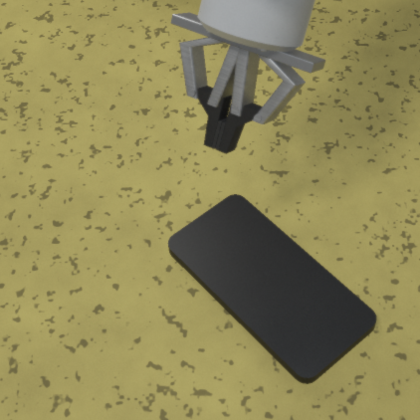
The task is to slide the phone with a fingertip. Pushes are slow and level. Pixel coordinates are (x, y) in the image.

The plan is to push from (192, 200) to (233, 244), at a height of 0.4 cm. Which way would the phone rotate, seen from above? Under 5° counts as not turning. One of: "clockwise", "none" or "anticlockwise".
none
